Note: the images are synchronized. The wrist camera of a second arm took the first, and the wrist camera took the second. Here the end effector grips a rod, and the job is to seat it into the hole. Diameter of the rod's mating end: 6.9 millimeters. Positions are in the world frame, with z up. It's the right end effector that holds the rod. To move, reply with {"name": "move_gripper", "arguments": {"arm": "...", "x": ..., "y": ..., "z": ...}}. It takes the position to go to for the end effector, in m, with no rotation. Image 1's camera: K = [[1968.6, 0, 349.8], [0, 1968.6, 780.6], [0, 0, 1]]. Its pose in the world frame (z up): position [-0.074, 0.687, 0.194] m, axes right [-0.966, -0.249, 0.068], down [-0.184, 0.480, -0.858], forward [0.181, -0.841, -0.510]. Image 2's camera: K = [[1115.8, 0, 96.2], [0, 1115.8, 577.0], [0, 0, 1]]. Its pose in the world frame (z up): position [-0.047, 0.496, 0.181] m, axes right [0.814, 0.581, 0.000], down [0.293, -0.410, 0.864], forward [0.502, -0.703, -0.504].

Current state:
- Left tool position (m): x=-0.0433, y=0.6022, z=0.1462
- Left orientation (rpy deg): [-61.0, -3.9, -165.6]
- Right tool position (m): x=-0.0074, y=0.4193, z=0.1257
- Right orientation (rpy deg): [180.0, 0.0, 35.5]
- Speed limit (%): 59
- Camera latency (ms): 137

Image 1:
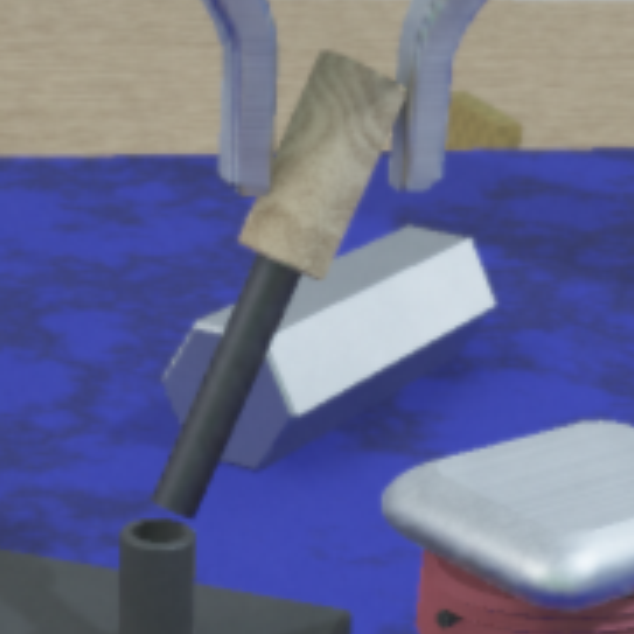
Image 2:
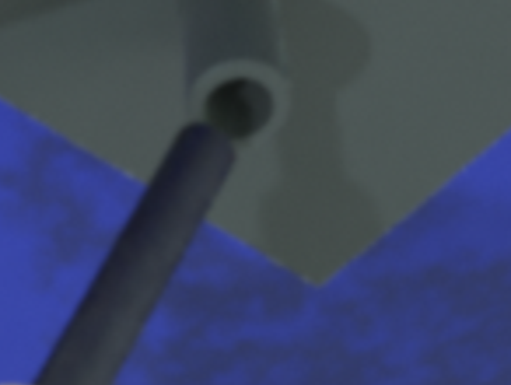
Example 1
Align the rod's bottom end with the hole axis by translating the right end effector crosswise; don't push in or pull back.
{"name": "move_gripper", "arguments": {"arm": "right", "x": -0.0070, "y": 0.4241, "z": 0.1257}}

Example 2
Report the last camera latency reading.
137 ms
